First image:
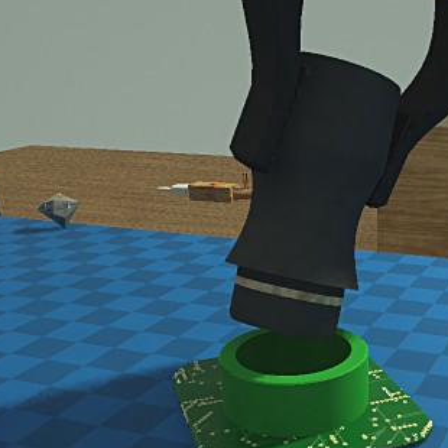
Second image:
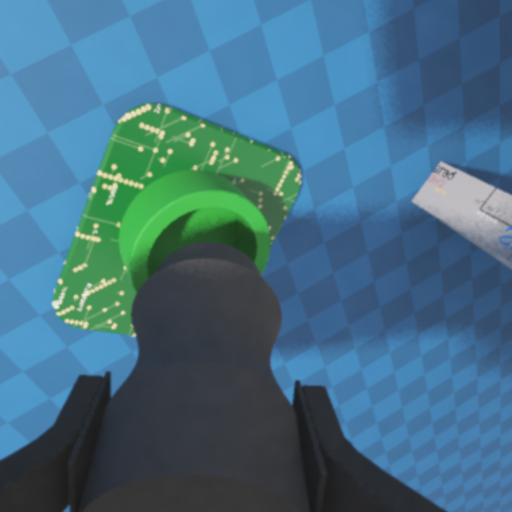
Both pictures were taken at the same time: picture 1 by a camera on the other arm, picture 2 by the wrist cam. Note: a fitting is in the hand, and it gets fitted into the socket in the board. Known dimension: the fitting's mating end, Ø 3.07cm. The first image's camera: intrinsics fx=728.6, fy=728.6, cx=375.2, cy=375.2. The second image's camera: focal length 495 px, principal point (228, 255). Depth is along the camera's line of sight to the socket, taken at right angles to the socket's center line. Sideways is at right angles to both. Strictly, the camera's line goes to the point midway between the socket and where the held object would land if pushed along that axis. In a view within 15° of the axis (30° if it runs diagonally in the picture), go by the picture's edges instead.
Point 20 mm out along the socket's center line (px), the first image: (289, 283)
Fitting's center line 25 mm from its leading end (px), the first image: (299, 240)
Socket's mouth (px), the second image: (204, 260)
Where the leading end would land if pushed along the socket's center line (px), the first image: (283, 344)
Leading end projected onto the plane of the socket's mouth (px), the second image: (202, 275)

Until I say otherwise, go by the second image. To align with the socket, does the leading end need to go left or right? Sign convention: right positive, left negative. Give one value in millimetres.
2.9

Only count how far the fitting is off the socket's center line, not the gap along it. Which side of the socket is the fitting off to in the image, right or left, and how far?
Left, 2.9 mm
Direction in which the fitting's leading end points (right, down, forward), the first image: [-0.21, 0.97, 0.15]

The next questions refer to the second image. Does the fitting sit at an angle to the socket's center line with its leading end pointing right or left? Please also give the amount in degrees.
Right, 20°
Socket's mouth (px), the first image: (293, 350)
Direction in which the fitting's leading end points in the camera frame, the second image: [0.00, -0.55, 0.84]

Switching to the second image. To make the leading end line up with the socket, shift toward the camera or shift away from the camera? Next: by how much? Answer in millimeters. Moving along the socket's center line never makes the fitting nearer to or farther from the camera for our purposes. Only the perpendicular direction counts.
Toward, 4.4 mm
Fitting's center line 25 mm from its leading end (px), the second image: (205, 349)
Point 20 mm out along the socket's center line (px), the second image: (230, 299)
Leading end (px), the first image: (282, 327)
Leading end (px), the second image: (208, 286)
